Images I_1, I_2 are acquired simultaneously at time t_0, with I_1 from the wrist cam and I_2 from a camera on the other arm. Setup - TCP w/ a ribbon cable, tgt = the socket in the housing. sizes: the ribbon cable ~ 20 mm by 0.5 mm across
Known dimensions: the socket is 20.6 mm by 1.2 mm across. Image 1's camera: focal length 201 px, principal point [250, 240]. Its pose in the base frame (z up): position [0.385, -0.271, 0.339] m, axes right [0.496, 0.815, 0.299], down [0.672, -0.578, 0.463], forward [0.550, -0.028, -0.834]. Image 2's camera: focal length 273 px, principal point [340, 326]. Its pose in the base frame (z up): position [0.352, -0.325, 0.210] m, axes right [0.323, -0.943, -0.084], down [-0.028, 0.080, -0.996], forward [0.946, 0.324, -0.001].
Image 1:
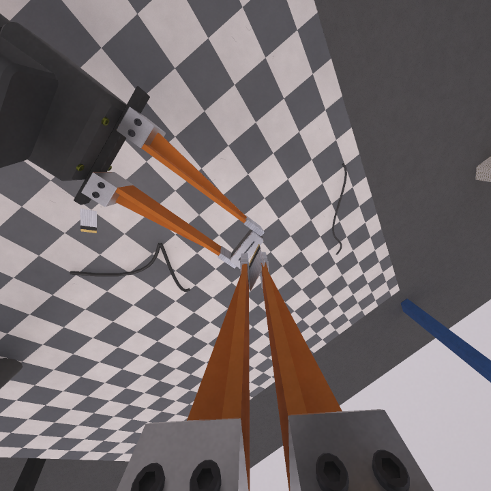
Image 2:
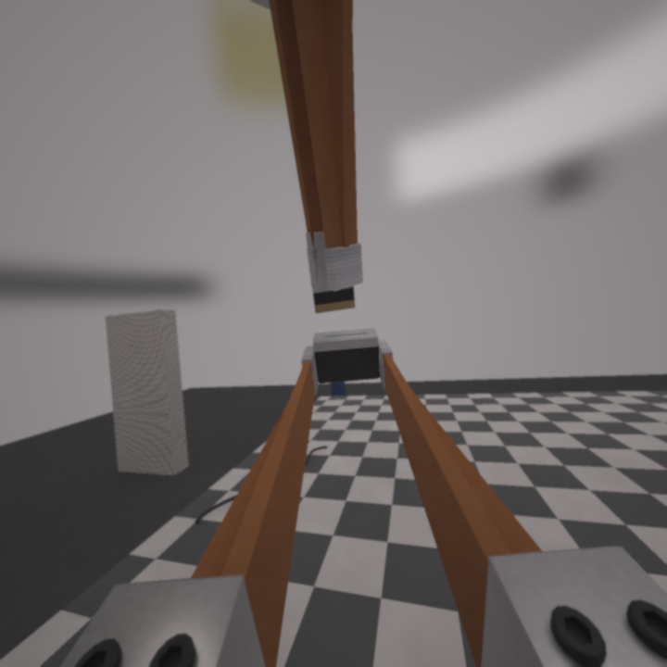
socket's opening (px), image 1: [246, 251]
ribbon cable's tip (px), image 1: [253, 255]
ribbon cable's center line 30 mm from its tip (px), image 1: [256, 273]
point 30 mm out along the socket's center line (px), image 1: [245, 265]
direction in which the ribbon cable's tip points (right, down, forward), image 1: [-0.05, -0.29, 0.96]
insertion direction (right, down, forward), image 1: [-0.01, -0.26, 0.97]
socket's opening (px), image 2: [345, 334]
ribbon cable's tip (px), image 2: [335, 310]
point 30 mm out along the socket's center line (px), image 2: [339, 273]
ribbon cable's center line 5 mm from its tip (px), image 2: [334, 300]
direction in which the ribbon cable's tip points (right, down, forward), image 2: [0.09, 0.94, 0.32]
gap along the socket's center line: 0.0115 m
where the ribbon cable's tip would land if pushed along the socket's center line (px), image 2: [337, 332]
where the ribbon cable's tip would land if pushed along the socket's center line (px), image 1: [253, 250]

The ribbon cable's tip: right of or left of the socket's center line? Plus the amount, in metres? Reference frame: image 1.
right, 0.0054 m

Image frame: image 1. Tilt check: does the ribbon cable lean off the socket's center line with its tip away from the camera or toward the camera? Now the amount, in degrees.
toward, 2°

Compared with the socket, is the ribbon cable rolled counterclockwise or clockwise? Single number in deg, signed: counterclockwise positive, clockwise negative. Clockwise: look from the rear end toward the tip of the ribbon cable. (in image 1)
13

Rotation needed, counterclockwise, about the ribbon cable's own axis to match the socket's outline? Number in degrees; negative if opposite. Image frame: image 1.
-13

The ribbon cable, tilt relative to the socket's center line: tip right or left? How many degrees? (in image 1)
left, 2°

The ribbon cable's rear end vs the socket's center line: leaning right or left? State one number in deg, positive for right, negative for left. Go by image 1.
2

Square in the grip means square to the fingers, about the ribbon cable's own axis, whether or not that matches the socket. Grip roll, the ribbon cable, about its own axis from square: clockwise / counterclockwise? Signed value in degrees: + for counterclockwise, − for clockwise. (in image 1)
-29
